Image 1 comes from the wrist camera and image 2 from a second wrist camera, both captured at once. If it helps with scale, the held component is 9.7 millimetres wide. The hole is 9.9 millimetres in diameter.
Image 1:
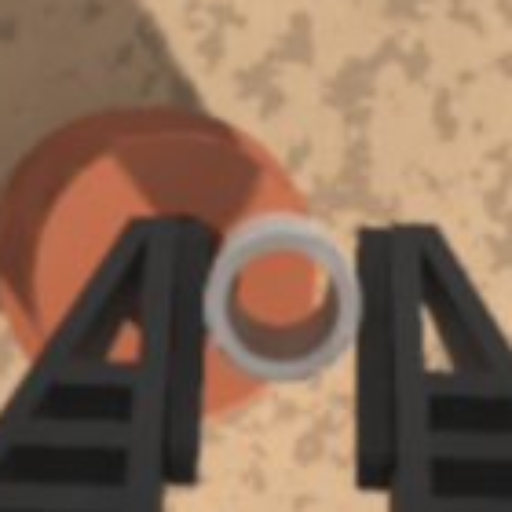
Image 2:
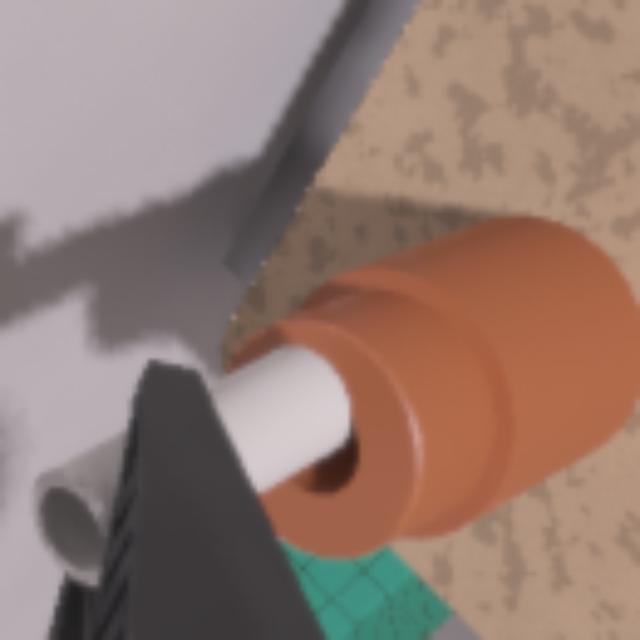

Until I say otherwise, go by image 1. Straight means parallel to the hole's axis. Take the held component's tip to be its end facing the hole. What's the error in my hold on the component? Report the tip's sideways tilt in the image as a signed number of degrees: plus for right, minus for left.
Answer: 9°
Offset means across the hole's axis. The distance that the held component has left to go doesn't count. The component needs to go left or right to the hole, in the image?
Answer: Left
